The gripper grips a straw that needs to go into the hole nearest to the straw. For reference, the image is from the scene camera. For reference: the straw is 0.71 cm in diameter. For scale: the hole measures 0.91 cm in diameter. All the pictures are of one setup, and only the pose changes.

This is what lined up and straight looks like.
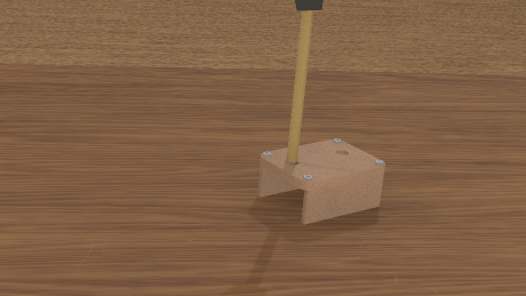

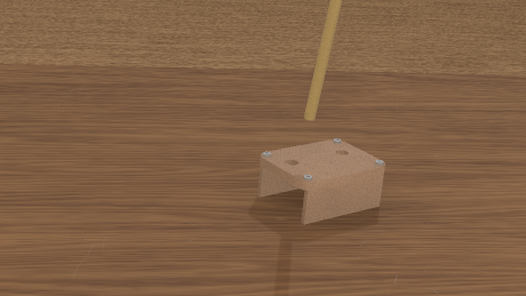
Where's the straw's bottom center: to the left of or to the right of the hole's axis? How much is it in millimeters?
Right, 8.2 mm

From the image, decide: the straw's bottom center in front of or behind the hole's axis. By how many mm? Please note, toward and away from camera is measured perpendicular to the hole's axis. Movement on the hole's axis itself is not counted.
Behind, 3.2 mm

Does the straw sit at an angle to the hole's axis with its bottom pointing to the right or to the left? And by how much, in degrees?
Left, 6°
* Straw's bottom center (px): [309, 118]
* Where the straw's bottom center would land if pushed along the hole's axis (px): [304, 161]

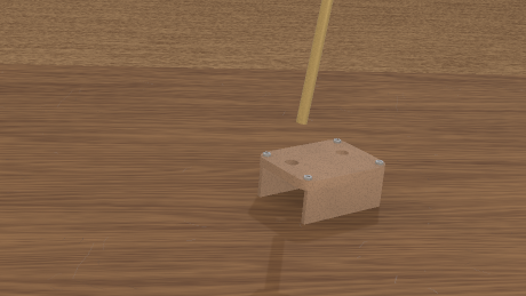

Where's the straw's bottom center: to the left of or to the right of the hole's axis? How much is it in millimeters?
Right, 3.5 mm

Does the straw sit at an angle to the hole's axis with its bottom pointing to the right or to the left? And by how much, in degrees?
Left, 6°
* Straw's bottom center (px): [301, 123]
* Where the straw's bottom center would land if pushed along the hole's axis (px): [297, 162]

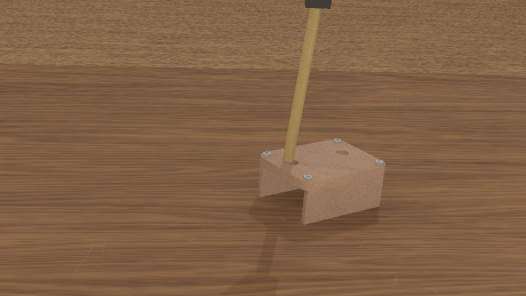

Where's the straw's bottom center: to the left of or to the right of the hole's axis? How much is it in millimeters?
Left, 2.7 mm

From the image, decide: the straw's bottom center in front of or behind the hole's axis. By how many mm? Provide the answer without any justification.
Behind, 1.8 mm

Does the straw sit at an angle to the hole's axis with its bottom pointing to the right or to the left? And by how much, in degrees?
Left, 4°
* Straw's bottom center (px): [287, 160]
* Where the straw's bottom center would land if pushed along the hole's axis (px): [287, 161]

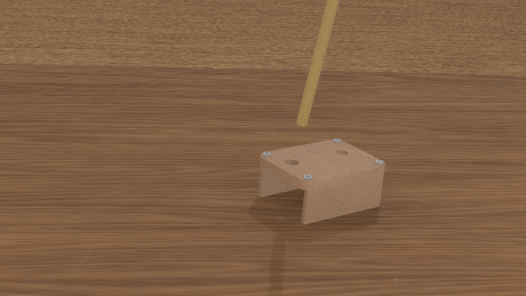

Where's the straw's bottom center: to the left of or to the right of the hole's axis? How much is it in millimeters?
Right, 3.7 mm

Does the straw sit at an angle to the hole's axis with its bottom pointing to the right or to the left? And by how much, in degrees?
Left, 8°
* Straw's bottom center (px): [301, 123]
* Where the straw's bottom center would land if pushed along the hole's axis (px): [297, 162]

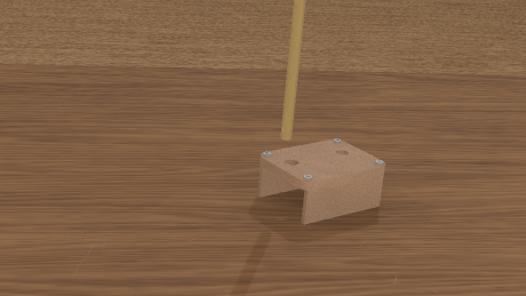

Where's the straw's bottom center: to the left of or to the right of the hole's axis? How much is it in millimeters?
Left, 5.3 mm

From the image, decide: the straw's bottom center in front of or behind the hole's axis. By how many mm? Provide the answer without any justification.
In front, 4.9 mm

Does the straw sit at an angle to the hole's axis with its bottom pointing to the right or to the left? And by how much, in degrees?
0°
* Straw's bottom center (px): [286, 138]
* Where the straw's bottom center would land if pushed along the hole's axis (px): [283, 164]

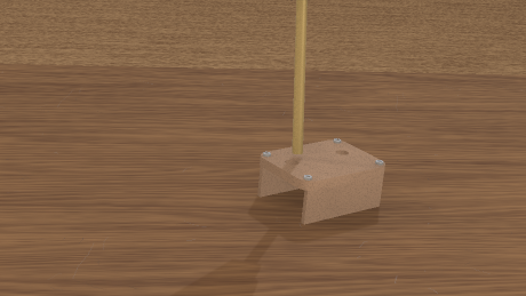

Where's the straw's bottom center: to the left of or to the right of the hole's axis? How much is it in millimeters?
Right, 3.1 mm

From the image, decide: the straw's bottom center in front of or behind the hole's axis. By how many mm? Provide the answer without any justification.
Behind, 9.6 mm

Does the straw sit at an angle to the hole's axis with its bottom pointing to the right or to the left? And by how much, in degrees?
Right, 4°
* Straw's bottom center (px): [297, 153]
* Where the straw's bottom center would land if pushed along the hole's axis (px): [297, 157]

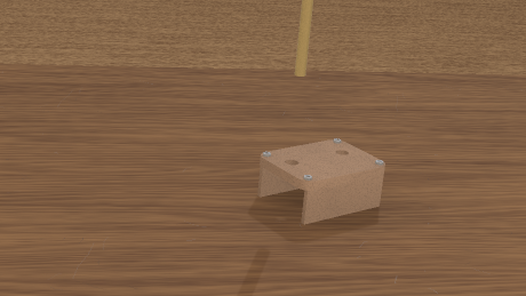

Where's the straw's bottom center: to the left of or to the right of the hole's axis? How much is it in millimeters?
Left, 0.6 mm

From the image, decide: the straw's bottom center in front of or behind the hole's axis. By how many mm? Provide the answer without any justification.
Behind, 7.9 mm

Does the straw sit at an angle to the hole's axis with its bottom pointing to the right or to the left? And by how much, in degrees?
0°
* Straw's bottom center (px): [300, 74]
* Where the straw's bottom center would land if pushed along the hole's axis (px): [291, 157]
